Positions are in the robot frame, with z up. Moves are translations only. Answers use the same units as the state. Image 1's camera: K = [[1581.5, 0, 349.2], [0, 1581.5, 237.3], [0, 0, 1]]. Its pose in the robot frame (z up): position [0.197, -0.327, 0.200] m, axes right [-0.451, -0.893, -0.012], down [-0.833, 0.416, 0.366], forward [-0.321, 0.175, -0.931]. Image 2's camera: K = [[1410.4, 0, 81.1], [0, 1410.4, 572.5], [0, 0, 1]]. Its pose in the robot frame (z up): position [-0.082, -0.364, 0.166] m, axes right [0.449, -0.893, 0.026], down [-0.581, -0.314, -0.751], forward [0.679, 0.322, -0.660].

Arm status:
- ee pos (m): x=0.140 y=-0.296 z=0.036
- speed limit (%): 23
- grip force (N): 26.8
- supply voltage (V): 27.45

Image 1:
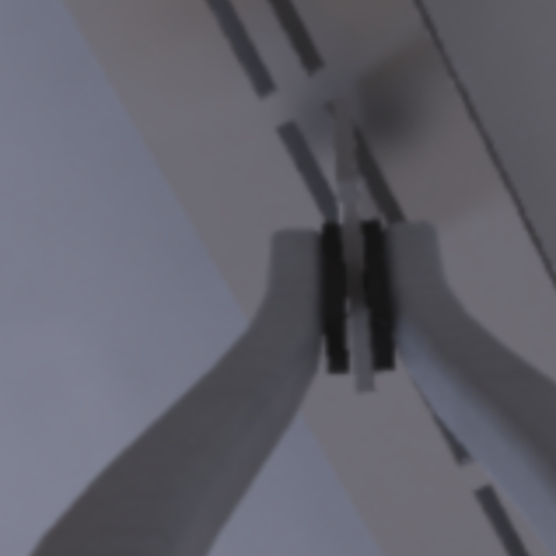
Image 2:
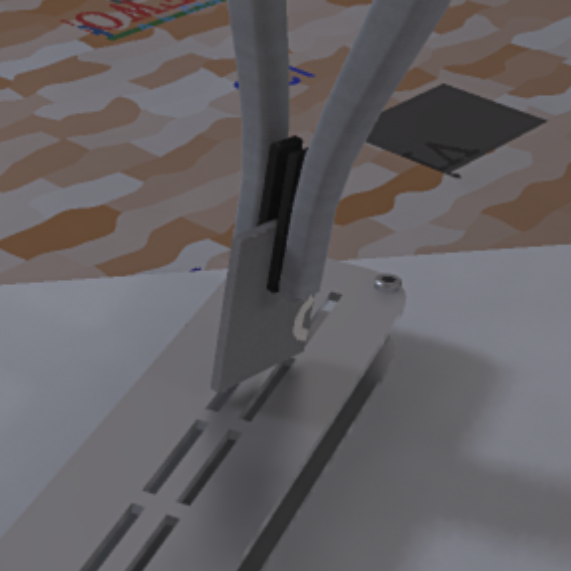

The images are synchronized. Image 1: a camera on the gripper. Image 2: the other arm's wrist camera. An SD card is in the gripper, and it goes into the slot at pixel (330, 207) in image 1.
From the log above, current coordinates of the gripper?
x=0.140 y=-0.296 z=0.036
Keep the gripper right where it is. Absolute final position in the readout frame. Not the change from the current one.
x=0.140 y=-0.296 z=0.036
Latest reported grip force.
26.8 N
